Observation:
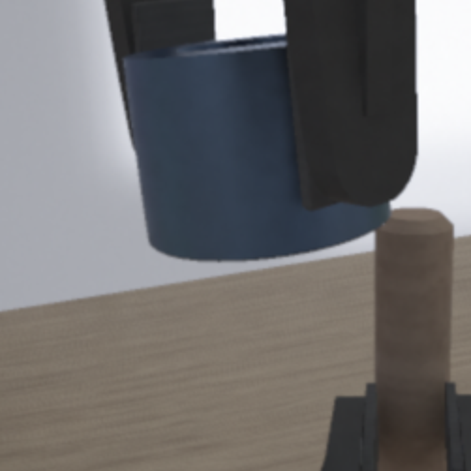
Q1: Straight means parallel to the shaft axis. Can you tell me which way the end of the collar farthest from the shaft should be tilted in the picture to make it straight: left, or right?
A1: Right
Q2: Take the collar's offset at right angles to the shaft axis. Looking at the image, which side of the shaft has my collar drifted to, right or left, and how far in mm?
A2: Left, 16.3 mm
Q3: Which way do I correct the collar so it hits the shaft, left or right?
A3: right
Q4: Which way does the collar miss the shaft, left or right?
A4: left
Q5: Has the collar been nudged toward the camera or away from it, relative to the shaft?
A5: Toward it
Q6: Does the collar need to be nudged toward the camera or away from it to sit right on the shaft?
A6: Away from it
